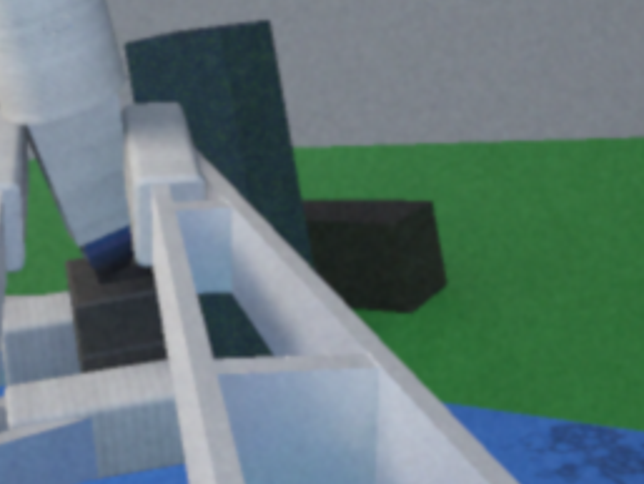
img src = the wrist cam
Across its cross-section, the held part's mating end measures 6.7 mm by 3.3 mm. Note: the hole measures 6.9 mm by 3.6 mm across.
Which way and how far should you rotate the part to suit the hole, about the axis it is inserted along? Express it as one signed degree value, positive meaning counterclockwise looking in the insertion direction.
-12°
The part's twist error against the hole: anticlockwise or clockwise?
The twist error is anticlockwise.
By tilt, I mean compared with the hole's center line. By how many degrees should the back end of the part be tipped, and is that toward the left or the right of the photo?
8°, toward the right.
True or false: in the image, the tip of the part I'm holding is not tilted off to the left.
True
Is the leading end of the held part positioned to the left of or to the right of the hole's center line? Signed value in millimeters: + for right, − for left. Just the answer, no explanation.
-1.3
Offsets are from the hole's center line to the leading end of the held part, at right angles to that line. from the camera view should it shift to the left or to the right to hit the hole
to the right
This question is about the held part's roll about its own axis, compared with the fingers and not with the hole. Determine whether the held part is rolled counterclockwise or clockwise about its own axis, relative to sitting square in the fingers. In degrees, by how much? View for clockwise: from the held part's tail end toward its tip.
counterclockwise, 19 deg
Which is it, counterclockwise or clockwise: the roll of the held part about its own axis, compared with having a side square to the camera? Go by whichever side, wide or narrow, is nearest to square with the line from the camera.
counterclockwise
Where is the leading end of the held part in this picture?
(114, 268)
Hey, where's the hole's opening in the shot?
(124, 271)
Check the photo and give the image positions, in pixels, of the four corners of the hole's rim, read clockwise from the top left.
(96, 269), (146, 260), (152, 274), (100, 283)
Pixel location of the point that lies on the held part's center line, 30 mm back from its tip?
(54, 64)
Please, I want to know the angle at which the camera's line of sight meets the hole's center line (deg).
59 deg
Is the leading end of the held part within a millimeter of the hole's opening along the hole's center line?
yes
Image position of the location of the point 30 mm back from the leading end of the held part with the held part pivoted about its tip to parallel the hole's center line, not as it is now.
(87, 55)
